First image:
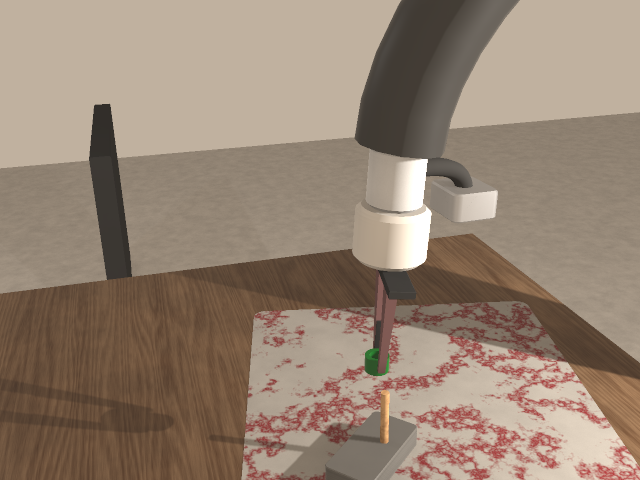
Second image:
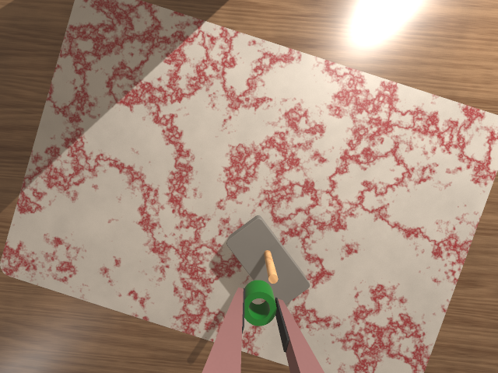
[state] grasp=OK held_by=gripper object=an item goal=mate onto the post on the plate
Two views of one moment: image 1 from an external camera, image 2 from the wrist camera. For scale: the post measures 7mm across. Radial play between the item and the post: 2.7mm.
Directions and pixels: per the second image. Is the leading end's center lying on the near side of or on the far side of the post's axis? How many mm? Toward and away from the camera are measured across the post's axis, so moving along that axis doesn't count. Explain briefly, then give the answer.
The second image: leading end at (258, 294), post at (273, 279)
The first image: leading end at (376, 369), post at (385, 392)
Let g be the gap along the axis, d the offset away from the second image's camera, and s the offset to the right in the second image
s ≈ -12.1 mm
In the second image it looks 7.1 mm out along the axis: 0.48 g + 0.88 d + 0.07 s = 7.1
In the first image it looks 18.2 mm out along the axis: 0.82 g - 0.32 d - 0.47 s = 18.2
Solving: g = 15.5 mm, d = 0.6 mm
=> far side, 0.6 mm

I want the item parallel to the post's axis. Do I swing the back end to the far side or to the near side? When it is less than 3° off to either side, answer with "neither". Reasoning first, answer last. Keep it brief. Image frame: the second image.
If it were straight, the item would be seen about 32° from end-on
It's seen about 31° from end-on
Its back end leans 32 - 31 = 1° to the near side, so its leading end points to the far side
=> neither
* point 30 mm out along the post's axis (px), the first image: (385, 361)
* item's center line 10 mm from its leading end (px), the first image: (377, 359)
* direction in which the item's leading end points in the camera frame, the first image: [-0.01, 0.92, 0.39]
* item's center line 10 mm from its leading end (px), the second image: (258, 304)
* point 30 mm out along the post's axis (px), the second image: (279, 305)
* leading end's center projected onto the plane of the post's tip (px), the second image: (257, 282)
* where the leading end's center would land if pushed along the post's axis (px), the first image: (376, 385)
